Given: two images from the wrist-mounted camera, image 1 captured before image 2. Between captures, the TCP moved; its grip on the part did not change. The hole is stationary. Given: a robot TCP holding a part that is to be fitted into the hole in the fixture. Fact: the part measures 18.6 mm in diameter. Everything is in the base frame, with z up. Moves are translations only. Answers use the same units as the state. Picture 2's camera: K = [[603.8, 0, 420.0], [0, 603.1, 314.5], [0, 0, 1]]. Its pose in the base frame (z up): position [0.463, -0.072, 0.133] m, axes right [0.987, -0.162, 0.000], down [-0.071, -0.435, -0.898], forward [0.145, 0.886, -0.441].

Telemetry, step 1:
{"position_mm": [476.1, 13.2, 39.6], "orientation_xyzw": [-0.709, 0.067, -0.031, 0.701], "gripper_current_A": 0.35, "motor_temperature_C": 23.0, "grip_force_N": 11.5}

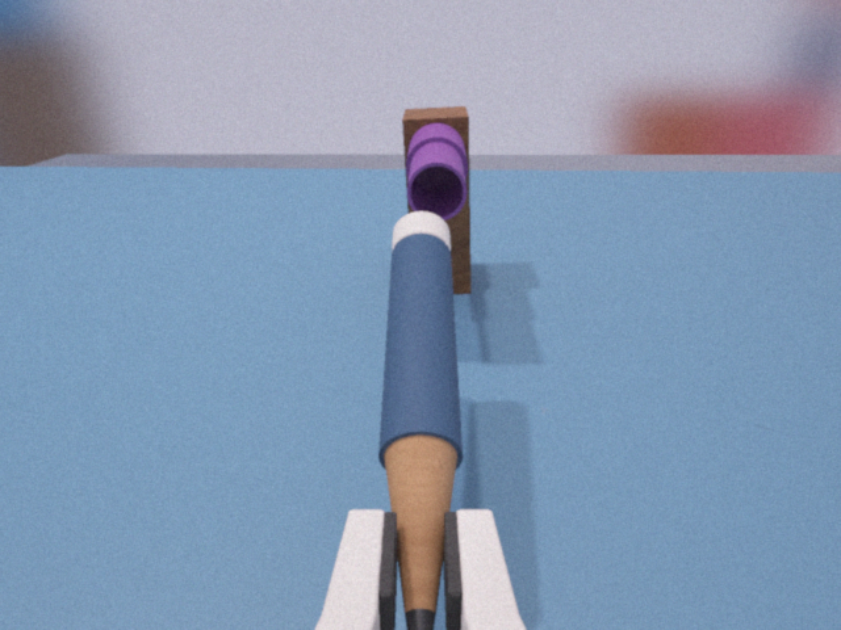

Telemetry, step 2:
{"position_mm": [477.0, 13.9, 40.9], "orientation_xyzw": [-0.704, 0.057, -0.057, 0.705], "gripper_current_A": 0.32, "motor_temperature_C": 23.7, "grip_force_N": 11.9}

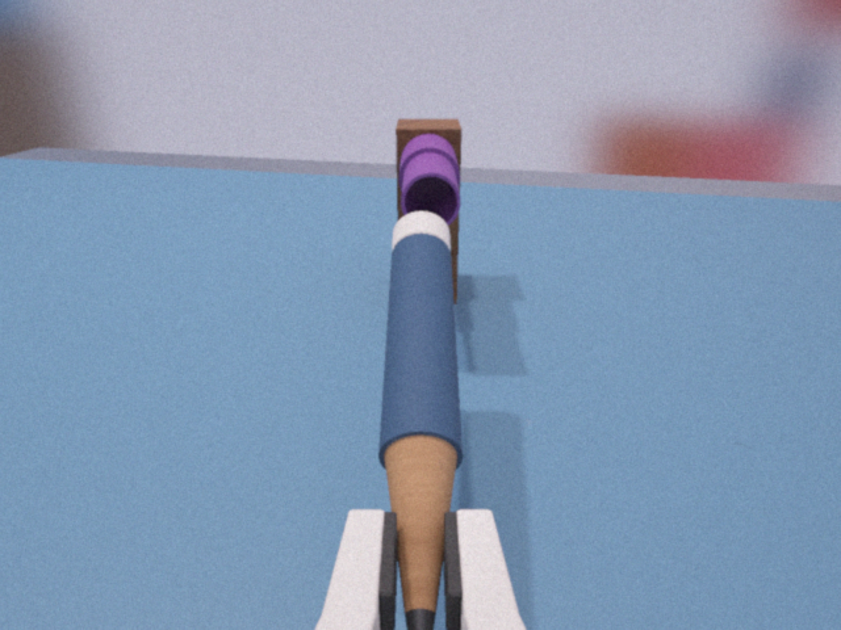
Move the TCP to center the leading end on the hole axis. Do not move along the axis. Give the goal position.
[480.5, 13.3, 44.4]
